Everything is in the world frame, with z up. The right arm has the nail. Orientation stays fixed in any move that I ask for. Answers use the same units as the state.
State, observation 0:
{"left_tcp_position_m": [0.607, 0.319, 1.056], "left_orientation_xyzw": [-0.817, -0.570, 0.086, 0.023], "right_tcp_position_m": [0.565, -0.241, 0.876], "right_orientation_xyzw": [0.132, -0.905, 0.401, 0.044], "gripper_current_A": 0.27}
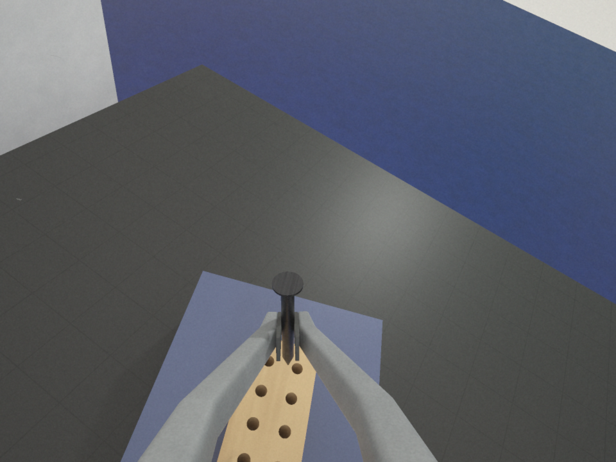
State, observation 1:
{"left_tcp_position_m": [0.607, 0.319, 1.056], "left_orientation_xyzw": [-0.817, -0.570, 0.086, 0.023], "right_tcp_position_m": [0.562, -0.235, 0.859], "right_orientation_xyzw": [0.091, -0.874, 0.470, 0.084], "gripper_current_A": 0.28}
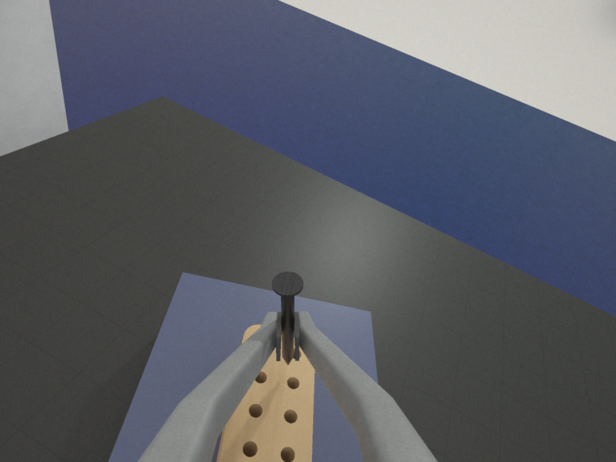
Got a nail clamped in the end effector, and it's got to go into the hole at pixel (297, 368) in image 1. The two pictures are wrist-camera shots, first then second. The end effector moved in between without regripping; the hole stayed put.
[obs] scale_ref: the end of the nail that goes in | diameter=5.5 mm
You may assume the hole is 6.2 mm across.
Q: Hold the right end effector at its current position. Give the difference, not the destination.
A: [0.000, 0.000, 0.000]
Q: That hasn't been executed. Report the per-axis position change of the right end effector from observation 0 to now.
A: [-0.003, 0.006, -0.017]
